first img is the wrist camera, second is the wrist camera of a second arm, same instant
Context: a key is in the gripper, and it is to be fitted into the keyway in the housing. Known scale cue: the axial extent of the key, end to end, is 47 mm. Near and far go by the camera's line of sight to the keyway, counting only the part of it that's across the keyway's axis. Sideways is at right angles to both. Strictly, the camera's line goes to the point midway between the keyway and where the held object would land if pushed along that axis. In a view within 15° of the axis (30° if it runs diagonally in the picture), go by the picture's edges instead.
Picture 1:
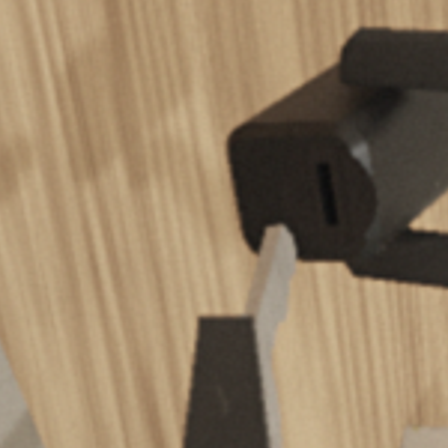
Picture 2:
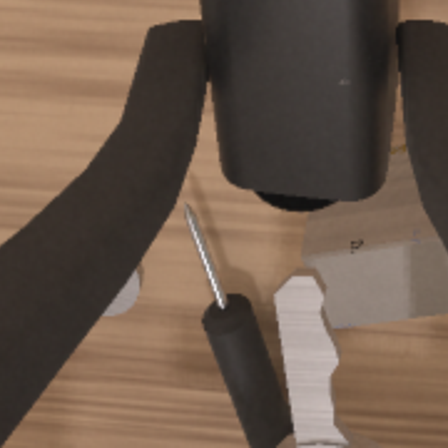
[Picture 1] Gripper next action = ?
Swing the key's rear end 18° up in the image and 11° away from the camera, pivoting on its tip. Shift the key 1.9 mm up in the image and 2.6 mm away from the camera. Then slide it straight in.
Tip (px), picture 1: (286, 245)
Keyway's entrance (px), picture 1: (327, 194)
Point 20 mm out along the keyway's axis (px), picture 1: (257, 248)
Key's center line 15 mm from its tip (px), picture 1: (270, 306)
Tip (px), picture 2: (304, 271)
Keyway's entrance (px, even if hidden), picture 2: (303, 162)
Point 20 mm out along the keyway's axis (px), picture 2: (308, 258)
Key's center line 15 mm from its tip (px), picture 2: (318, 366)
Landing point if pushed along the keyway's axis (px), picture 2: (299, 183)
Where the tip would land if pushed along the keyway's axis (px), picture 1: (348, 195)
